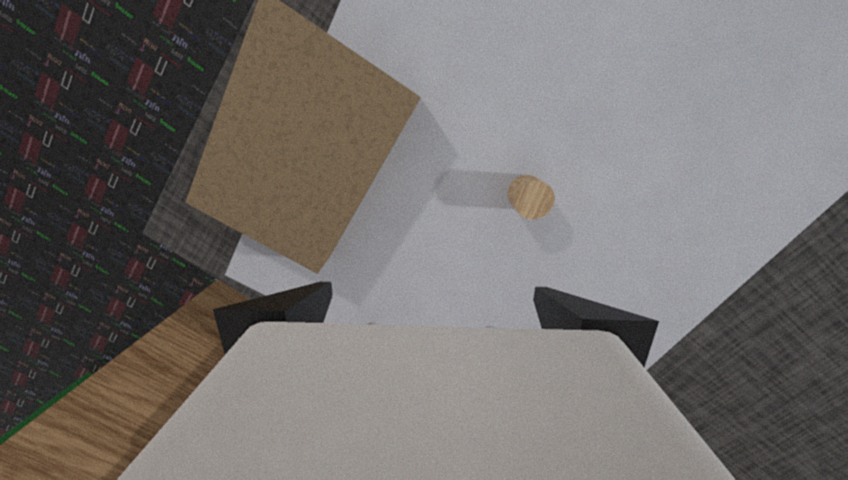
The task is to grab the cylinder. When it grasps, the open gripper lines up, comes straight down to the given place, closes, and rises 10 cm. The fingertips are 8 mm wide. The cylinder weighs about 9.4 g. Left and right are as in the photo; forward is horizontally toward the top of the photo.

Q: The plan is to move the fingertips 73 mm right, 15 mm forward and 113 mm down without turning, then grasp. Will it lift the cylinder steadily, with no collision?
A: Yes.

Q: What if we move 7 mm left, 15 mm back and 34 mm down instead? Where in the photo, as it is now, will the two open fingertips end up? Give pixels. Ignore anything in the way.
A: (340, 281) and (500, 284)

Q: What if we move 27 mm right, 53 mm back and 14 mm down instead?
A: (398, 361) and (565, 366)

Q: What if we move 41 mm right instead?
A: (423, 289) and (628, 294)

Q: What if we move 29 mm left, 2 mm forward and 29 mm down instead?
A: (294, 255) and (463, 259)

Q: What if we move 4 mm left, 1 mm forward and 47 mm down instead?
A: (349, 246) and (504, 249)

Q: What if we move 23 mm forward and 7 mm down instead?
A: (331, 235) and (536, 239)

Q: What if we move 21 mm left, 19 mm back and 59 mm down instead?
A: (330, 267) and (470, 270)

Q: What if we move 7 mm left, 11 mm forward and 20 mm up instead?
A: (294, 289) and (533, 295)
